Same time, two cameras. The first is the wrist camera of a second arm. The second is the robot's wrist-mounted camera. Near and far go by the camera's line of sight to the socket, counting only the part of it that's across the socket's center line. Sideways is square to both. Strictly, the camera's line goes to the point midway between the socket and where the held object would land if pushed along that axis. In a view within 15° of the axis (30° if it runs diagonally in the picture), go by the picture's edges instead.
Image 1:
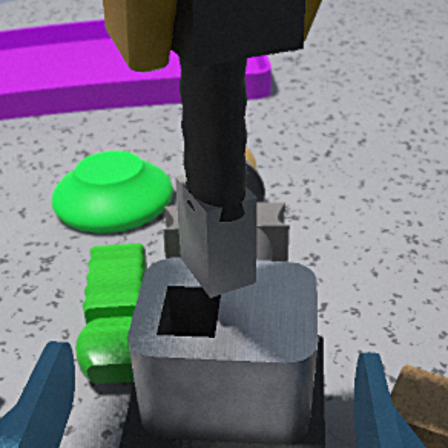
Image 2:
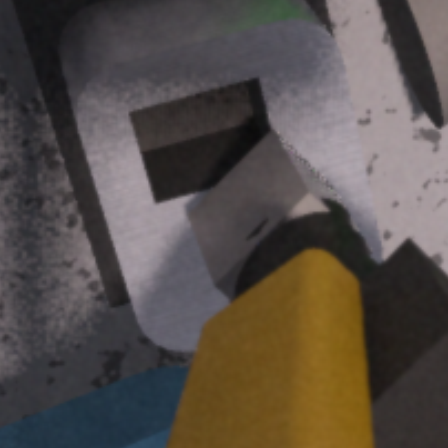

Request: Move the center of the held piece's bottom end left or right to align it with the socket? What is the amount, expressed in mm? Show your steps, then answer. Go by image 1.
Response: Tip at (217, 272), socket at (190, 310)
Gap along the axis ≈ 7.9 mm
Pushed straight in, it lands at (218, 299)
Its miss has a component of 28.9 px right
Scale that way ≈ 4.47 px/mm
Offset = 28.9 / 4.47 = 6.5 mm
Answer: left, 6.5 mm

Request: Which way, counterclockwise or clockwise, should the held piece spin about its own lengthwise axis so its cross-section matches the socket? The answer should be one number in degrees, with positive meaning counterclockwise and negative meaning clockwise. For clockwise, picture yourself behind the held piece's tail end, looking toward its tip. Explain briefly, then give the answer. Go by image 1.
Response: Across its tip, its midline runs from (196, 278) to (239, 265)
Matched to the socket, that would run from (194, 271) to (241, 273)
So it's rolled about 31° counterclockwise
Answer: -31

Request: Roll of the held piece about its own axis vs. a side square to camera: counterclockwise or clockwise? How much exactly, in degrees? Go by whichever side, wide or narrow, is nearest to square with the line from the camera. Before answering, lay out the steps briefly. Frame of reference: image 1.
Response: Across its tip, its midline runs from (196, 278) to (239, 265)
Square to the camera, that would run from (193, 272) to (241, 271)
So it's rolled about 24° counterclockwise
Answer: counterclockwise, 24°

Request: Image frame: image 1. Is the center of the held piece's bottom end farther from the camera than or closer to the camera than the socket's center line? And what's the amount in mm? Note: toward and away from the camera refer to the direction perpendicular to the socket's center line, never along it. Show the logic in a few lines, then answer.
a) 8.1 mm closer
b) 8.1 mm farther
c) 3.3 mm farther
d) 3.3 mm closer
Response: Image 1: tip at (217, 272), socket at (190, 310)
Image 2: tip at (259, 198), socket at (206, 141)
Let g be the gap along the axis, d the offset away from image 1's camera, and s the offset to the right in image 1
s ≈ 6.5 mm
In image 1 it looks 8.0 mm out along the axis: 0.76 g + 0.65 d - 0.02 s = 8.0
In image 2 it looks 3.2 mm across the axis (right is positive): 1.0 d - 0.02 s = 3.2
Solving: g = 7.8 mm, d = 3.3 mm
Answer: c
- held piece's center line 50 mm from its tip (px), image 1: (211, 55)
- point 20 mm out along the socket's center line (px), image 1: (185, 236)
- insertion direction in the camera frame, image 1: [0.00, 0.72, 0.69]
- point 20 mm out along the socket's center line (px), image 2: (232, 200)
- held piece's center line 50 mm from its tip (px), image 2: (350, 385)
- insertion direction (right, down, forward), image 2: [-0.25, -0.50, 0.83]
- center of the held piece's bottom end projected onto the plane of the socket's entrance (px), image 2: (248, 175)
